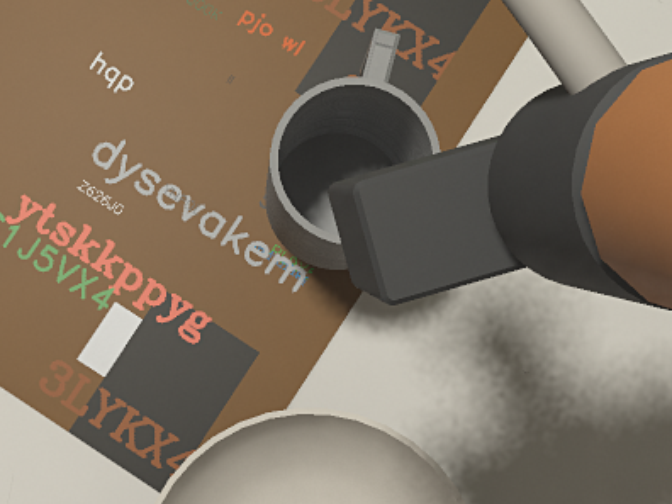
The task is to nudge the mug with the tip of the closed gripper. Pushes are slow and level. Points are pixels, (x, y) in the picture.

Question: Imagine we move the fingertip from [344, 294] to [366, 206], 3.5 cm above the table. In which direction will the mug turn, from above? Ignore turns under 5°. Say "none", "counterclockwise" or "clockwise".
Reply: counterclockwise
